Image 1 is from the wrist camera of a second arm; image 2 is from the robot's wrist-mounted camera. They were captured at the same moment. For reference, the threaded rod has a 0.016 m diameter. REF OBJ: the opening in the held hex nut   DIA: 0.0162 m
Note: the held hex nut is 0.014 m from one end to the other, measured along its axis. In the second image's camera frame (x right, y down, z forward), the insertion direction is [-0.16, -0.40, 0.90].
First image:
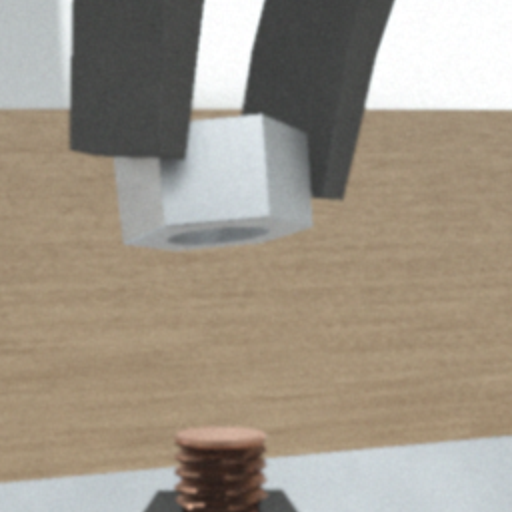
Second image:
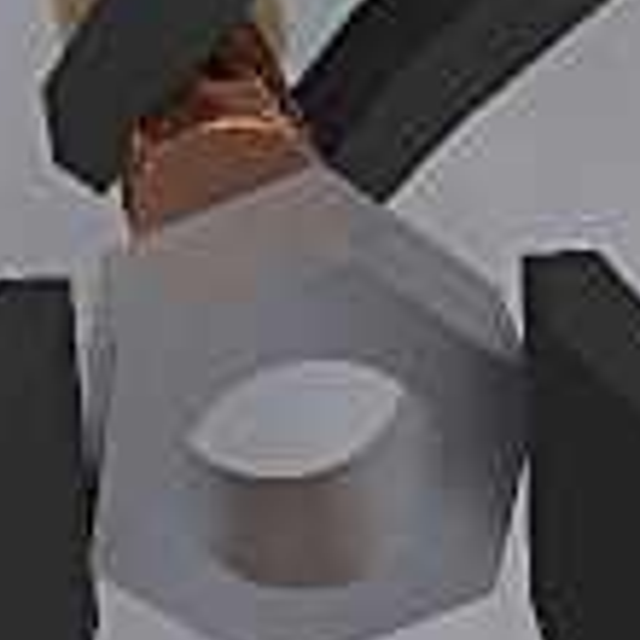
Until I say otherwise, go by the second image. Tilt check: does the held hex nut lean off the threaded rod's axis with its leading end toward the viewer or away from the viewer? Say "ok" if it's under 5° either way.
toward
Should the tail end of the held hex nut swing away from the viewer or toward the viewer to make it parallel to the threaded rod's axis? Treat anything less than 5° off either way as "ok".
toward
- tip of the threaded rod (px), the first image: [220, 433]
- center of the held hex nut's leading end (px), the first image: [217, 236]
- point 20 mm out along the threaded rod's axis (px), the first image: [219, 308]
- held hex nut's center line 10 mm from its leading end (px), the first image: [211, 167]
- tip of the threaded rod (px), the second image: [234, 219]
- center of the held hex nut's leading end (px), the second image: [284, 370]
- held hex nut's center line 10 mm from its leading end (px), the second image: [305, 448]
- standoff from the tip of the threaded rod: 30.8 mm
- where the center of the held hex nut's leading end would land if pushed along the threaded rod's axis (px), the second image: [234, 219]
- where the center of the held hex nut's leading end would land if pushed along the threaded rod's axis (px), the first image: [219, 433]
